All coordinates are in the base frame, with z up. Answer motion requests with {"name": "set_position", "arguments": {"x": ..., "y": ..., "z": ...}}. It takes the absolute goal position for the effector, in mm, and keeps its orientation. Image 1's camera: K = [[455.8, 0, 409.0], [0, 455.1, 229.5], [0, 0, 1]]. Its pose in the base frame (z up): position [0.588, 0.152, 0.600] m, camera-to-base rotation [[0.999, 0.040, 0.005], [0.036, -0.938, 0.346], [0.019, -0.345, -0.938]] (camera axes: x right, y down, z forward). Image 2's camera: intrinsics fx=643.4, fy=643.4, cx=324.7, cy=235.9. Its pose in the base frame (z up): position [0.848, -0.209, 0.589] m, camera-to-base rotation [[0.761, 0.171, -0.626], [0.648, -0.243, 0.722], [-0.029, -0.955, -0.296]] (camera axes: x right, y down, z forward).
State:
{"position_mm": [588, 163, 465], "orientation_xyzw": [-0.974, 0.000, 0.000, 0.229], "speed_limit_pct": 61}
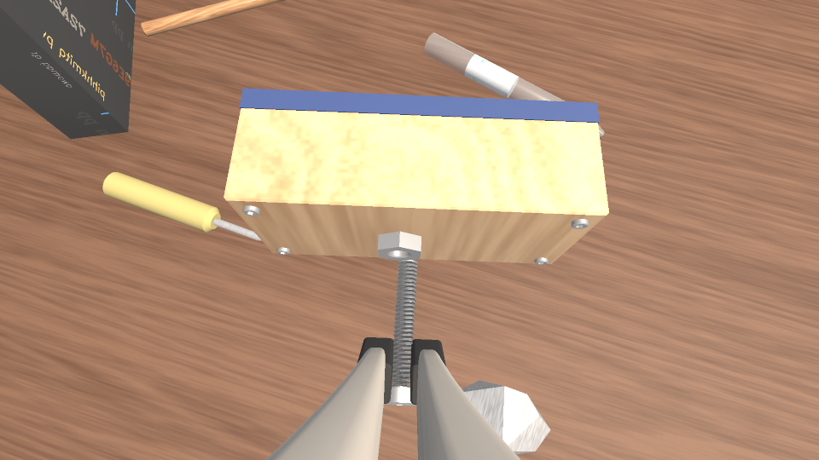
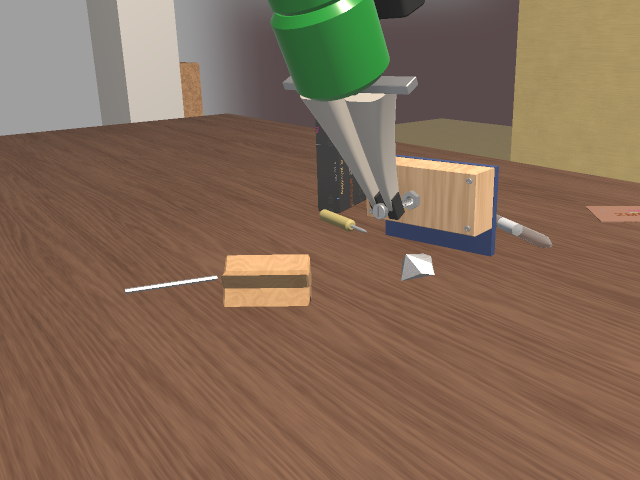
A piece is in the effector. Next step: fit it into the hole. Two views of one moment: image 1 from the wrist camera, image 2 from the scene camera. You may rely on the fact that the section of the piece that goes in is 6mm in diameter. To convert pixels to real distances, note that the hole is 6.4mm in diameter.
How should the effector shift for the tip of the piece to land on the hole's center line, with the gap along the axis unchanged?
{"name": "set_position", "arguments": {"x": 585, "y": 163, "z": 465}}
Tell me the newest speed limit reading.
61%
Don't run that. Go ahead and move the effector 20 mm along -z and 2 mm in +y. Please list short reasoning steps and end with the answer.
Now at [588, 163, 465]
Move by [0, 2, -20]
x: 588 + 0 = 588
y: 163 + 2 = 165
z: 465 - 20 = 445
Answer: {"name": "set_position", "arguments": {"x": 588, "y": 165, "z": 445}}
